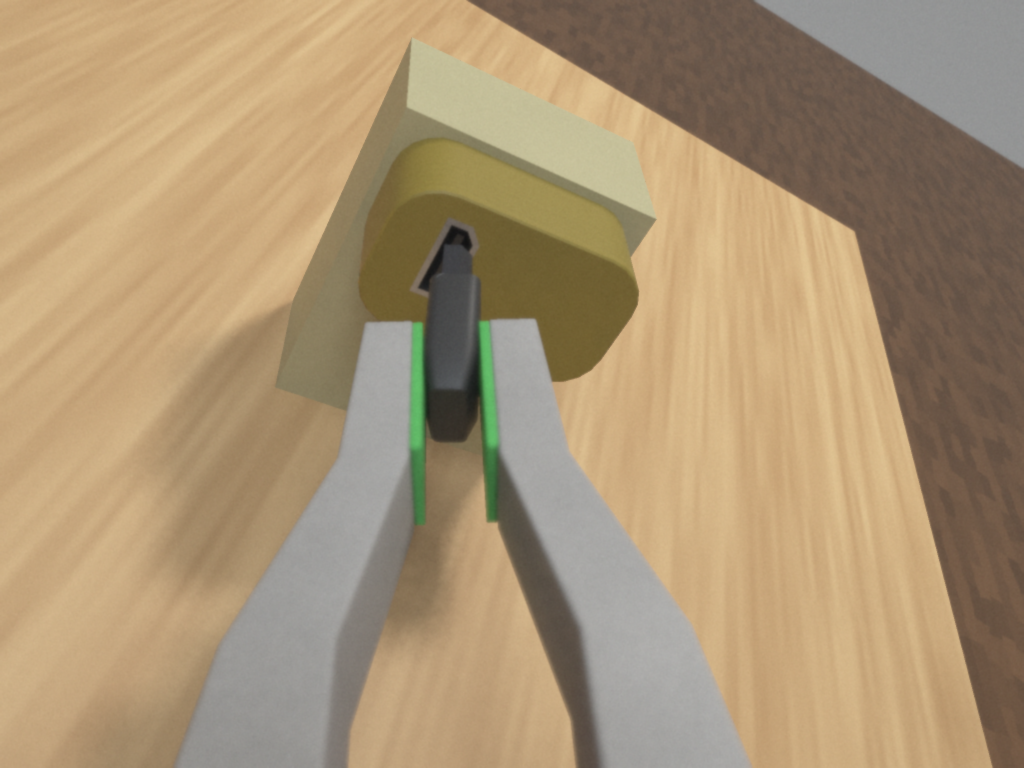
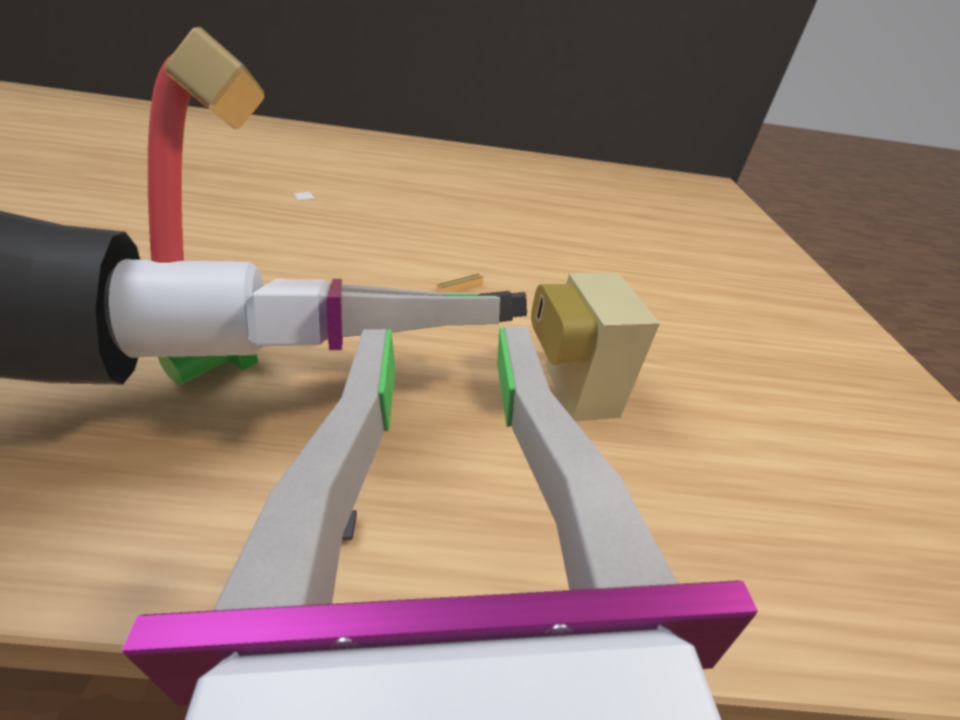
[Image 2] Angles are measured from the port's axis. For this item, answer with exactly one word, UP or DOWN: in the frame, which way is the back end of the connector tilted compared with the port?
DOWN

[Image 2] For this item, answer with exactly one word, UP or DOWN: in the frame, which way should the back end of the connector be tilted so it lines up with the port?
UP

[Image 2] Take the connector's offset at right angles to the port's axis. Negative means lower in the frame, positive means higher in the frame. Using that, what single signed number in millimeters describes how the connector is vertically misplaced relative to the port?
+2.9 mm

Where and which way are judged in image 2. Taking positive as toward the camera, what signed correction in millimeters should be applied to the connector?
-2.5 mm

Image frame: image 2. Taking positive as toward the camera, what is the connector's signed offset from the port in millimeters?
+2.5 mm

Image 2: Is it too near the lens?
Yes

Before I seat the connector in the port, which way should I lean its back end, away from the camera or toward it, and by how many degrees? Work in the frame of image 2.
Toward the camera, by 4 degrees.
